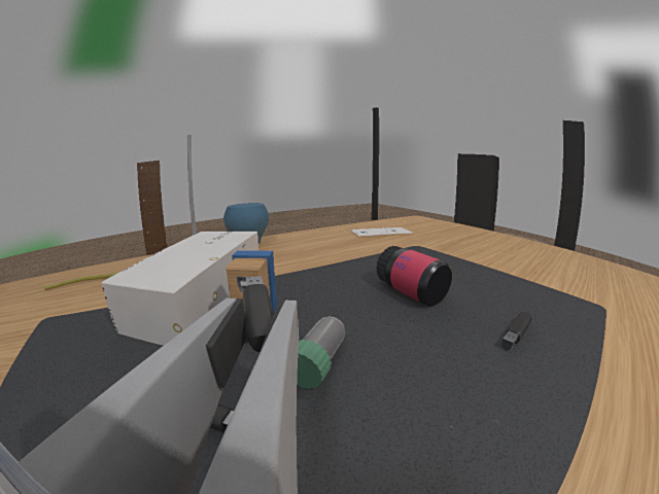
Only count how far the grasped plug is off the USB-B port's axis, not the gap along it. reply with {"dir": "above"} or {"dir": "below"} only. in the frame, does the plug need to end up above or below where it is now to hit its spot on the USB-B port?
{"dir": "below"}

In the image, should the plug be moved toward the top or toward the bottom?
Bottom

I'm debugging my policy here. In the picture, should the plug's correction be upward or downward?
Downward

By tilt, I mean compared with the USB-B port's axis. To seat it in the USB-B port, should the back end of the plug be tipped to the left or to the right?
left

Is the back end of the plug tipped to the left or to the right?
right

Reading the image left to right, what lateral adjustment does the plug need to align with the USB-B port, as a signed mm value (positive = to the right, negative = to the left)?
-8.3 mm
